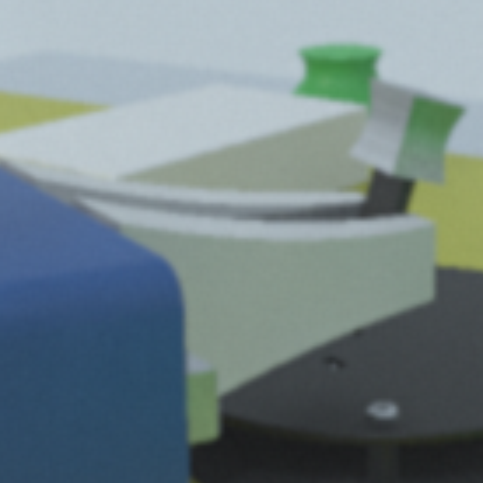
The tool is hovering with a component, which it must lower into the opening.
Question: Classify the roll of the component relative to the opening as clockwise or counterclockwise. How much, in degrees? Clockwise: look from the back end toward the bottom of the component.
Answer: Unclear from this view: probably between 22.0 deg clockwise and 41.0 deg counterclockwise. I'd look again from closer, or from another side.
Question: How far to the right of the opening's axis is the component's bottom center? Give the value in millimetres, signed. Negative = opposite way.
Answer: 3.0
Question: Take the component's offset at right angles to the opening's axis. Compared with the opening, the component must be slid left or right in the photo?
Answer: Left
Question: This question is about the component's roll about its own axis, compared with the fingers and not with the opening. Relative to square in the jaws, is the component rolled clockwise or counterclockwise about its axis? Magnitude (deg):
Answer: Unclear from this view: somewhere between 30.0 deg clockwise and 32.0 deg counterclockwise. I'd look again from closer, or from another side.
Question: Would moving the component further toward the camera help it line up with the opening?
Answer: No
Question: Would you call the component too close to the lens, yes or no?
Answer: Yes
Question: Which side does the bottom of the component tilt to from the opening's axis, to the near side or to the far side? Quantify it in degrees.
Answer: near side, 6.5 deg
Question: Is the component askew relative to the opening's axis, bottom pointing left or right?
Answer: left
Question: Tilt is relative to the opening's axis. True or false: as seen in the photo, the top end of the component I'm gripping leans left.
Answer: False
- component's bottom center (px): (349, 329)
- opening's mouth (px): (334, 362)
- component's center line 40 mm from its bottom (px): (410, 121)
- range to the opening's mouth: 28.3 cm
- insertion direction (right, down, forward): [0.00, 0.91, 0.41]
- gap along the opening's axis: 8.8 mm
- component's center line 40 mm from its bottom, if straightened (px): (346, 116)
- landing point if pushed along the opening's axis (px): (350, 373)
